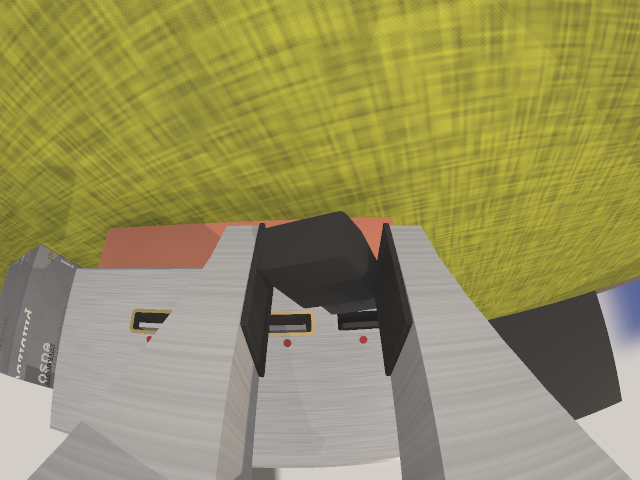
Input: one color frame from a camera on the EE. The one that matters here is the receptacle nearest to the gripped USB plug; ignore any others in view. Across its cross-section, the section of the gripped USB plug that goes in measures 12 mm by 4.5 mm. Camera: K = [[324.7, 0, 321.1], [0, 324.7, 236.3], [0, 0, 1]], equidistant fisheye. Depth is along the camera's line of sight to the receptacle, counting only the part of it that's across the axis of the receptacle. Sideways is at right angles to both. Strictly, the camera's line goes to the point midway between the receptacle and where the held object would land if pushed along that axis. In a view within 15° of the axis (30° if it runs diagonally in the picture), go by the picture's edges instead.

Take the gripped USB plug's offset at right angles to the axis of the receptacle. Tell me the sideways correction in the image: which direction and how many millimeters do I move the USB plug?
Right, 3 mm

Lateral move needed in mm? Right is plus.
3 mm

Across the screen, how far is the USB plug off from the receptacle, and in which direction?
3 mm to the left

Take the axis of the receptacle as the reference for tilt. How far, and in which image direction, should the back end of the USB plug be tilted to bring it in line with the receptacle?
20.1° to the right

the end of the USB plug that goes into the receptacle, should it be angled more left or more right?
left

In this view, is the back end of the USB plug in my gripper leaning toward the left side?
Yes

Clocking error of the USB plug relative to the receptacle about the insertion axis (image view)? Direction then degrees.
CW 2.2 deg

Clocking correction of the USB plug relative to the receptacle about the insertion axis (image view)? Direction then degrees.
CCW 2.2 deg

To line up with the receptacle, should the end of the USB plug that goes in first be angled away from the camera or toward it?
toward
